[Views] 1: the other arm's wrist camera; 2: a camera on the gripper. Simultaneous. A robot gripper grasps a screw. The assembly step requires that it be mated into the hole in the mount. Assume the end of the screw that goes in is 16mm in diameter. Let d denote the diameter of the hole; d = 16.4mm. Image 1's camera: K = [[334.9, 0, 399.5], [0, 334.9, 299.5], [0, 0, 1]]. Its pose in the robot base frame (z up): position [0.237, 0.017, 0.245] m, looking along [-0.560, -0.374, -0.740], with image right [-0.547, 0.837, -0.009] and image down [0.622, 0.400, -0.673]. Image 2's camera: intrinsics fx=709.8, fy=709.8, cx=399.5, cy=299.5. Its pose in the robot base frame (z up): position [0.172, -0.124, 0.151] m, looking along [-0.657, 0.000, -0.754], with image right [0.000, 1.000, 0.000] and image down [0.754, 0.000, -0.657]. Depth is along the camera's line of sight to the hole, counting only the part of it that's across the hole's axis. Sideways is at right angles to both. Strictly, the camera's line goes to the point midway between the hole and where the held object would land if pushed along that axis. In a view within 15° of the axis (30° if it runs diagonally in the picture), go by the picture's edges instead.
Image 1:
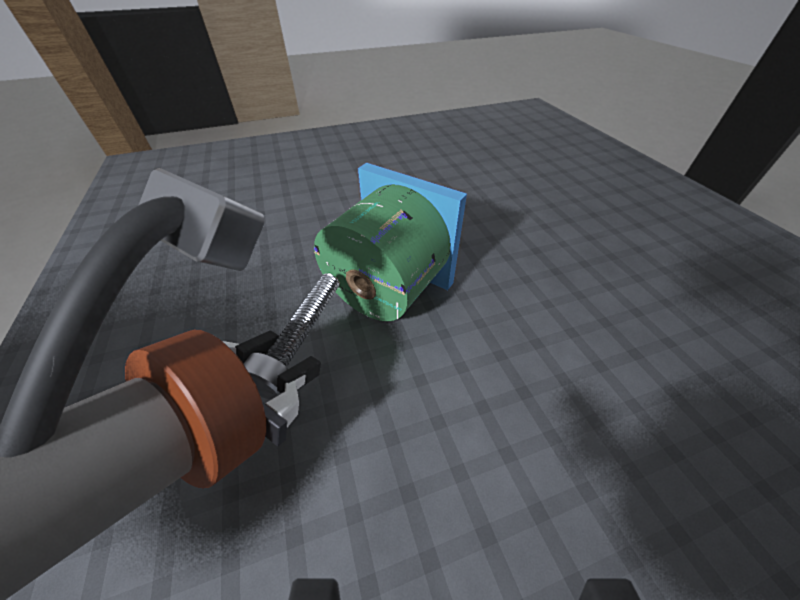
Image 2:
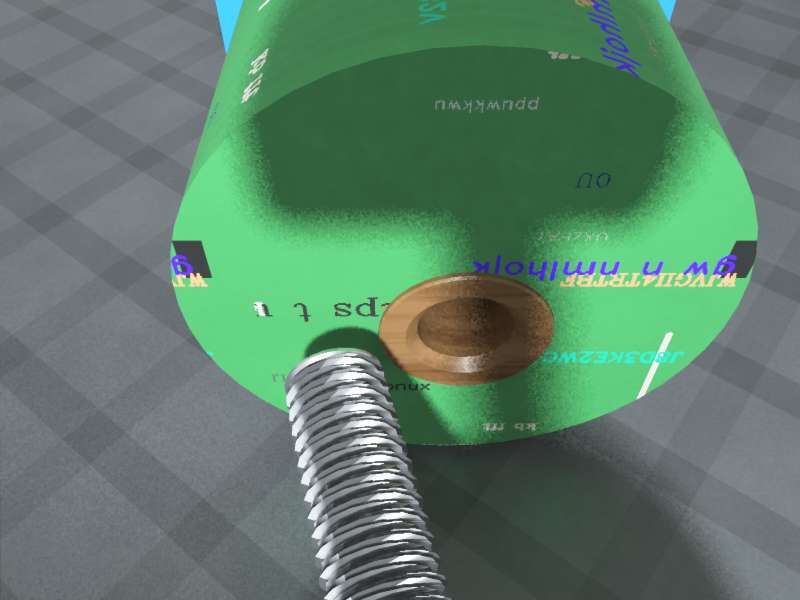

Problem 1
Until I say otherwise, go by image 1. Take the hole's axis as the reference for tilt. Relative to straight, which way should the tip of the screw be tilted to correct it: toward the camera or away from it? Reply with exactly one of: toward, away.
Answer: toward
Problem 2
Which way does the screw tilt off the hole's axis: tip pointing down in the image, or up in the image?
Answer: up
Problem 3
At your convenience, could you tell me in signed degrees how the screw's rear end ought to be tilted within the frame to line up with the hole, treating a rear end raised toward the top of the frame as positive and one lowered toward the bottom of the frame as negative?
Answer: +11°
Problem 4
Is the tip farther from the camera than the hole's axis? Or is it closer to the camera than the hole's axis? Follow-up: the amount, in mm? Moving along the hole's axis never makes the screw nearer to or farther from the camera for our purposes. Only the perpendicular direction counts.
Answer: farther, 11.2 mm
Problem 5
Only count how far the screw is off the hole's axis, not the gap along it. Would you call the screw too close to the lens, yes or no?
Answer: No
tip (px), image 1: (331, 280)
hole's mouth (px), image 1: (360, 285)
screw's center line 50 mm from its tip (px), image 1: (298, 327)
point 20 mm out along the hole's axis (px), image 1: (343, 301)
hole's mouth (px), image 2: (466, 337)
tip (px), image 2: (333, 377)
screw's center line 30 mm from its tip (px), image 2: (377, 561)
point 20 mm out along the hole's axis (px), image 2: (474, 443)
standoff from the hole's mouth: 9.6 mm
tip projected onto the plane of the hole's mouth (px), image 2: (336, 329)
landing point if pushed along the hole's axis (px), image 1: (338, 273)
